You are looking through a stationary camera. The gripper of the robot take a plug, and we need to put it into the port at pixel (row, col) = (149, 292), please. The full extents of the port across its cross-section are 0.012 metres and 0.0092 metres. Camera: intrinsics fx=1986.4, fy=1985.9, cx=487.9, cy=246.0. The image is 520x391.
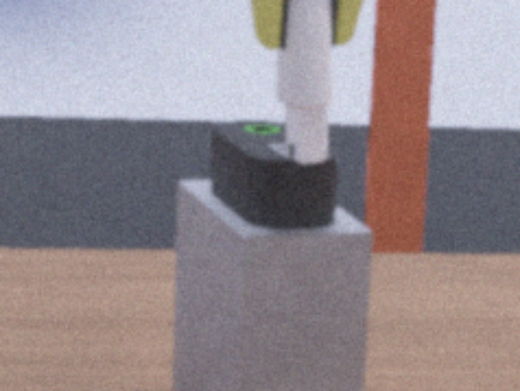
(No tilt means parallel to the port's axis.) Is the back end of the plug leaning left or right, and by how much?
Left, 3°
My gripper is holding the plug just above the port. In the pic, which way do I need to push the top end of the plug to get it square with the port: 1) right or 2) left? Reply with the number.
1
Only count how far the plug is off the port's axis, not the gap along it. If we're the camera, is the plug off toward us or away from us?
toward us
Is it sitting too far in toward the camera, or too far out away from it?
Too far in toward the camera
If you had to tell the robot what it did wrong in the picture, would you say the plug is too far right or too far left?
I'd say it's too far right.
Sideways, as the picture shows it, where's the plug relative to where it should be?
Too far right
